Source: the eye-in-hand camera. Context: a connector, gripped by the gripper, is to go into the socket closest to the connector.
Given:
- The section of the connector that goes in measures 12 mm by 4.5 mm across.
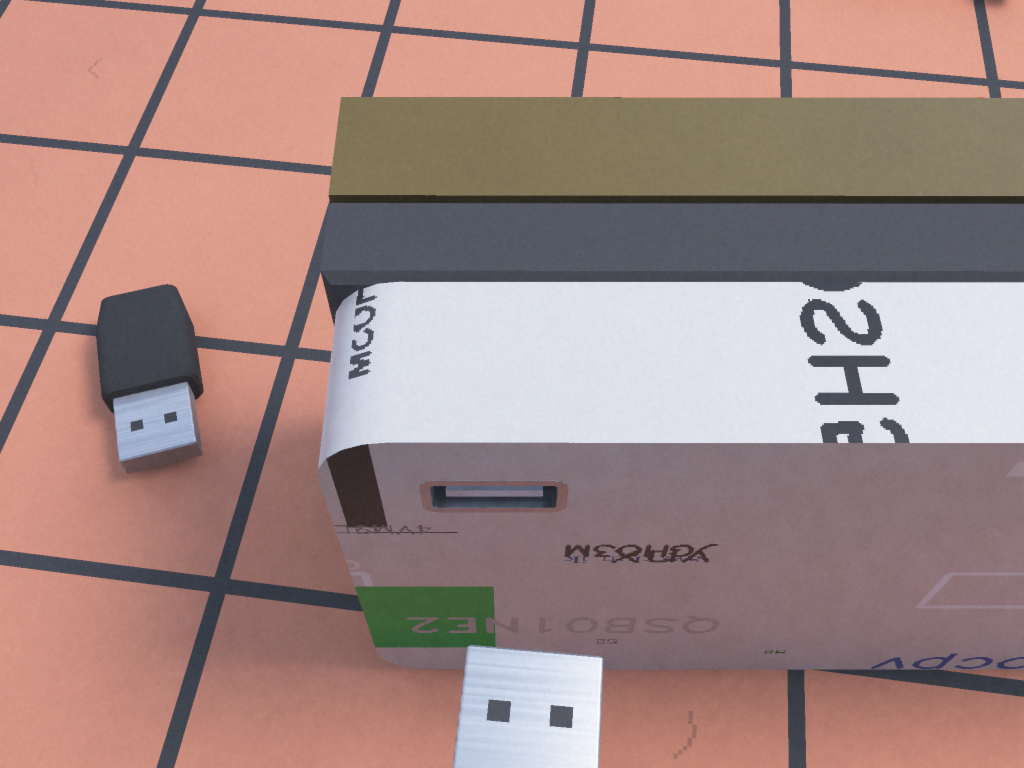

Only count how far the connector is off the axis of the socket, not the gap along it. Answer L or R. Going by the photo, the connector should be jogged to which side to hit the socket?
L
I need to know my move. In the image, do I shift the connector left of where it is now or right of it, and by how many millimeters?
Left of it, 3.8 mm
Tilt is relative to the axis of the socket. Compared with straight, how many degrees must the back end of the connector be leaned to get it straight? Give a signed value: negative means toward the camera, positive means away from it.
+4.4°
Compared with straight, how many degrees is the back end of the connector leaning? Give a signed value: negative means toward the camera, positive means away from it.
-4.4°
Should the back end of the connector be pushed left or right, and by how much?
Right, 5.2°
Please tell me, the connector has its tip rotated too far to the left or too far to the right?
Too far to the right.
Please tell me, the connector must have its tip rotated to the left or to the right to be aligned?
To the left.
